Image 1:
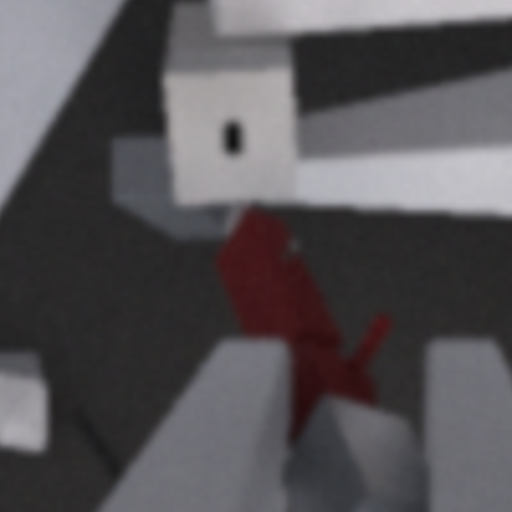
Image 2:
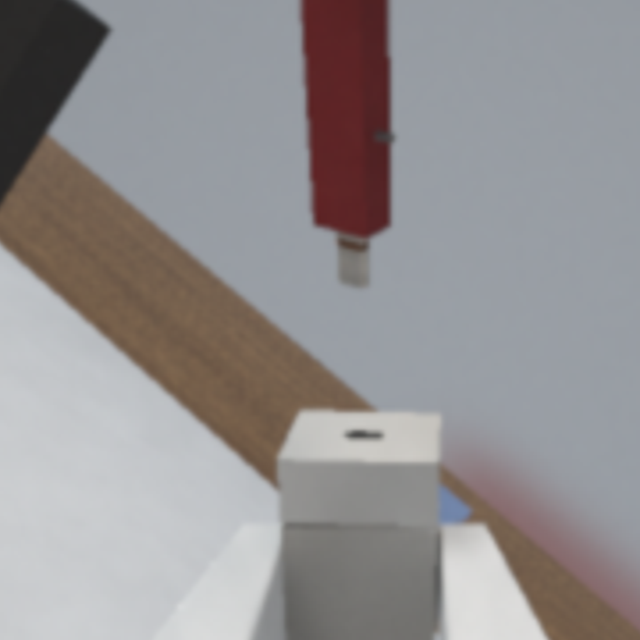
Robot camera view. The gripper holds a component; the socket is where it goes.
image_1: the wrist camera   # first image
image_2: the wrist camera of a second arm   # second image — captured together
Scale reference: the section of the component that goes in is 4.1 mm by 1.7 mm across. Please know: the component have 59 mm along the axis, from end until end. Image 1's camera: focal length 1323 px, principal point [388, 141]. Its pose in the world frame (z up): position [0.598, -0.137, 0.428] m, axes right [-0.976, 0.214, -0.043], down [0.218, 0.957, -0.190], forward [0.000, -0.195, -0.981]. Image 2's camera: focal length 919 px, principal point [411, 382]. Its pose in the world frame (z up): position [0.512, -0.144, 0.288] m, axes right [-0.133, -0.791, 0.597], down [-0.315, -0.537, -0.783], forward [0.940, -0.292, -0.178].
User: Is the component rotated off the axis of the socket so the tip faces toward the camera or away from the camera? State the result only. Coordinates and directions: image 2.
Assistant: Away
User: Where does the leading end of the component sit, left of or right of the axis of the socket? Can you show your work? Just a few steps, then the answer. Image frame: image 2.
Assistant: Tip at [354, 283], socket at [364, 435]
Gap along the axis ≈ 19.1 mm
Pushed straight in, it lands at [356, 436]
Its miss has a component of 7.9 px left
Scale that way ≈ 8.14 px/mm
Offset = 7.9 / 8.14 = 1.0 mm
=> Left
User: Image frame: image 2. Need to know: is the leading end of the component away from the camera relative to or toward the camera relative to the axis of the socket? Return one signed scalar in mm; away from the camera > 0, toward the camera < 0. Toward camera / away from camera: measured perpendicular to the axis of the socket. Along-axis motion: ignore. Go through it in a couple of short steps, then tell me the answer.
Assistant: Image 2: tip at [354, 283], socket at [364, 435]
Image 1: tip at [236, 213], socket at [232, 138]
Let g be the gap along the axis, d the offset away from image 2's camera, and s the offset to the right in image 2
s ≈ -1.0 mm
In image 2 it looks 17.6 mm out along the axis: 0.93 g + 0.37 d = 17.6
In image 1 it looks 0.6 mm across the axis (right is positive): -0.98 d - 0.2 s = 0.6
Solving: g = 19.1 mm, d = -0.4 mm
=> -0.4
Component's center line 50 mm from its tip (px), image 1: [354, 473]
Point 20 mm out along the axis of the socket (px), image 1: [230, 210]
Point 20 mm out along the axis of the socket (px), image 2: [362, 275]
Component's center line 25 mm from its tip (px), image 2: [346, 59]
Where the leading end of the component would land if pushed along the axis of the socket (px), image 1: [237, 144]
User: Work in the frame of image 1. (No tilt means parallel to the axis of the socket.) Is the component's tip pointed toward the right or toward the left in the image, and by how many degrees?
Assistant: Toward the left, 12°
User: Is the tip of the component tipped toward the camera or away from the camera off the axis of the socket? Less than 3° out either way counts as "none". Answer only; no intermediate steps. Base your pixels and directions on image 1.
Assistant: none
